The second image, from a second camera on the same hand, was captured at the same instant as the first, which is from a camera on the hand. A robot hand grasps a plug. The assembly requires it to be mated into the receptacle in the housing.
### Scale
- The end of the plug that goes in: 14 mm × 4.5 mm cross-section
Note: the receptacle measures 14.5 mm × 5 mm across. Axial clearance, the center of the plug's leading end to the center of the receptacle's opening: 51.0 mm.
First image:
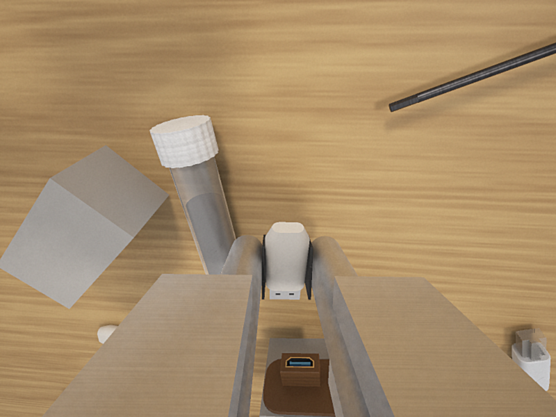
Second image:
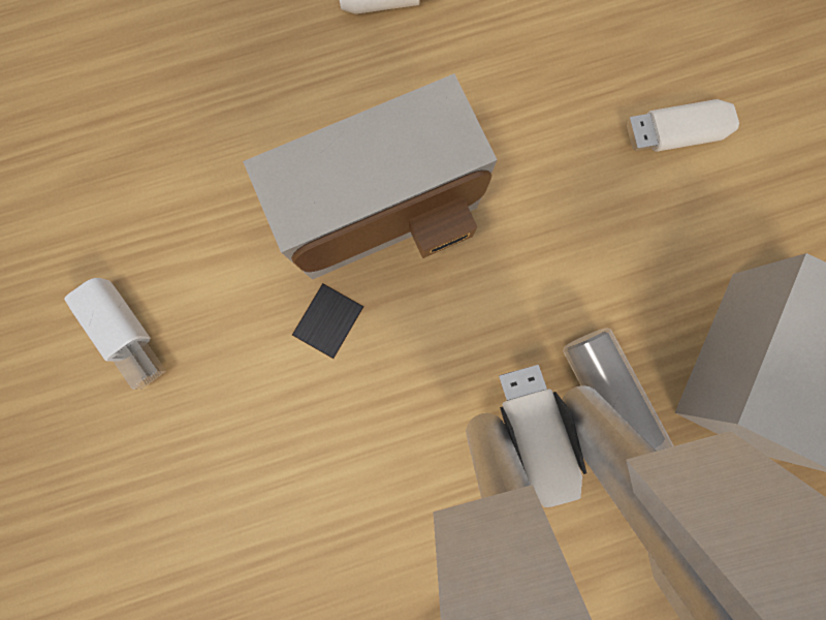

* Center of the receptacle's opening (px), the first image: (299, 362)
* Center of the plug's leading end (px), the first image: (284, 295)
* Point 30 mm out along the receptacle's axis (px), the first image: (294, 325)
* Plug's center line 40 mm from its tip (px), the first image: (287, 234)
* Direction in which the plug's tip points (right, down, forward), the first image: [-0.02, 0.77, 0.63]
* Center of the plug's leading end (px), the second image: (517, 370)
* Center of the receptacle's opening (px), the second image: (449, 243)
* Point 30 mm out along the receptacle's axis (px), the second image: (484, 319)
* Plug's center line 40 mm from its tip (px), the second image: (557, 489)
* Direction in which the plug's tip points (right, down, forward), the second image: [-0.26, -0.92, 0.28]
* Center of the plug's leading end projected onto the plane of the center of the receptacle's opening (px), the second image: (456, 240)
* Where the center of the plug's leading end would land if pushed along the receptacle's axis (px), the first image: (294, 362)

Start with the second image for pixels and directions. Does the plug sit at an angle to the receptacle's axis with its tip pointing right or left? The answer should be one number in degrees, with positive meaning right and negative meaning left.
6.8

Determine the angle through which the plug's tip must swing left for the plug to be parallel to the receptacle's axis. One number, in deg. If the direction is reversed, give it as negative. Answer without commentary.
6.8

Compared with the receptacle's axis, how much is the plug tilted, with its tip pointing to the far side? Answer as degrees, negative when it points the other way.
10.7

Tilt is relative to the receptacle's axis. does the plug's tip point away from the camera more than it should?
yes

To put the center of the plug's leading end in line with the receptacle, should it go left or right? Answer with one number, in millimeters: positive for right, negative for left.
-2.9

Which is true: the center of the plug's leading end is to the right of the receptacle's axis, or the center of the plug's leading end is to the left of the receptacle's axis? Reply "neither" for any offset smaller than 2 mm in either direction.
Right
